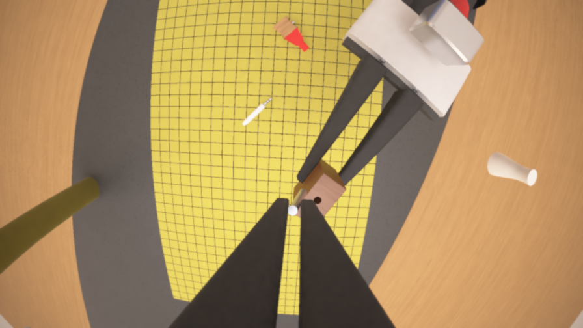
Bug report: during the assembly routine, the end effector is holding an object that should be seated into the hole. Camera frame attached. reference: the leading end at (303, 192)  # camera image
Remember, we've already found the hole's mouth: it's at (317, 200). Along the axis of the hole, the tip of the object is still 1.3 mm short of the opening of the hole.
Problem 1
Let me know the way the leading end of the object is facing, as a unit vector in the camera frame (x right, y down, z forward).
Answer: [0.16, -0.09, 0.98]

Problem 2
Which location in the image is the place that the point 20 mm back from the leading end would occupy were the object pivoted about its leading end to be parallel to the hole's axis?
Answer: (303, 204)

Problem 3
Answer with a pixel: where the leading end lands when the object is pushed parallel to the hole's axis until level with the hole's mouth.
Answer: (303, 191)

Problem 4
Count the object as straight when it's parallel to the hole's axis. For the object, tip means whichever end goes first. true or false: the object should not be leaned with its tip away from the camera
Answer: true

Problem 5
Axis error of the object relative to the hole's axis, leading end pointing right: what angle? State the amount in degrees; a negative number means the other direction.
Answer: 7.2

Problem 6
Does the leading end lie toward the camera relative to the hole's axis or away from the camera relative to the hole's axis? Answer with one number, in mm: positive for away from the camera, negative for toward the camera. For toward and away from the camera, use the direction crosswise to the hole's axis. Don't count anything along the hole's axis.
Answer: -6.7

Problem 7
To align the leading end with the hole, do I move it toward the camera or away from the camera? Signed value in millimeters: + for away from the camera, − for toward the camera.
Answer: 6.7
